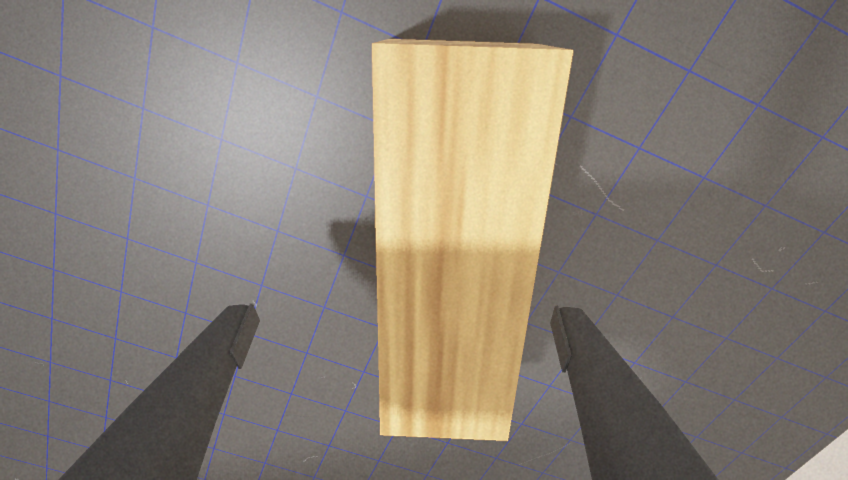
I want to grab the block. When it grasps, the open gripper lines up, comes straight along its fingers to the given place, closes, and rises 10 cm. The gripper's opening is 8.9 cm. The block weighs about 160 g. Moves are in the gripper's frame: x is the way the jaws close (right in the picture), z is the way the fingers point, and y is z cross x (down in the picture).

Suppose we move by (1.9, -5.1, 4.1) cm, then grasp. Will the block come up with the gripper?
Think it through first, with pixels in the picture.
Open fingertips: (317, 94) and (620, 91)
Their height above the table: 2.1 cm
Way in: clear.
The fingers overlap it by 2.2 cm from their tips.
Width at the pads: 4.8 cm
Once gripped, the pads press on it head-on.
Weight: about 160 g
Center of mass: (452, 254)
The pads can hold that.
Answer: Yes

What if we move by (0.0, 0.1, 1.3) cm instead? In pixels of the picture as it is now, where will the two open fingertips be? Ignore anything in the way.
(270, 283) and (543, 284)

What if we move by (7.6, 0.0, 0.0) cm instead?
(508, 313) and (814, 316)

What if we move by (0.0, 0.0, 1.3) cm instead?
(269, 279) and (543, 281)

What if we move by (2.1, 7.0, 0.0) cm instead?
(354, 422) and (574, 425)
